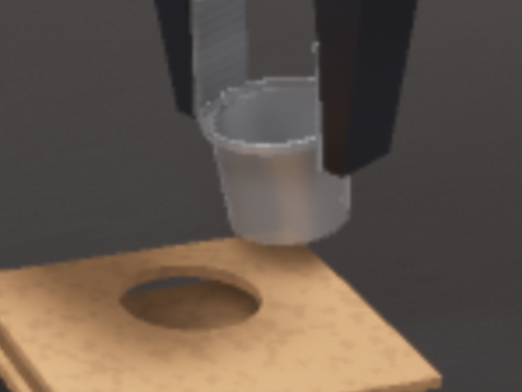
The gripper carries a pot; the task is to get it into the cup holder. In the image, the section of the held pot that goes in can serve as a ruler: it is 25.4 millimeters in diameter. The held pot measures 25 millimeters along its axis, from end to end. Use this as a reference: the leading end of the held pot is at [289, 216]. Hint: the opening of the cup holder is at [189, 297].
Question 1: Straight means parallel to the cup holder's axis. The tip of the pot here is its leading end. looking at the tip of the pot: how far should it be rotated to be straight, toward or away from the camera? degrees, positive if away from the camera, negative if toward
-3°

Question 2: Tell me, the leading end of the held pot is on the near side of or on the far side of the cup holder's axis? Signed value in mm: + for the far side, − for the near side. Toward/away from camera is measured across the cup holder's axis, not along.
23.1

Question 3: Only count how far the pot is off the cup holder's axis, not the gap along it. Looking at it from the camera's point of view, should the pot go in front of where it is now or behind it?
front

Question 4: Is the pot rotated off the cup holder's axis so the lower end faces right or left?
right
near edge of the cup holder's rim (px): [186, 330]
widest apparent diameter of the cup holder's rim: 145 px
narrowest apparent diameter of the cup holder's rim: 65 px

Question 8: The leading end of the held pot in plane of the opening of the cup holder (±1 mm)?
no
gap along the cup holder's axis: 8.9 mm
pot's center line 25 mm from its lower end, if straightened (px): [295, 108]
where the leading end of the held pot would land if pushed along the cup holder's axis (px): [287, 253]
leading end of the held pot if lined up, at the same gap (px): [191, 258]
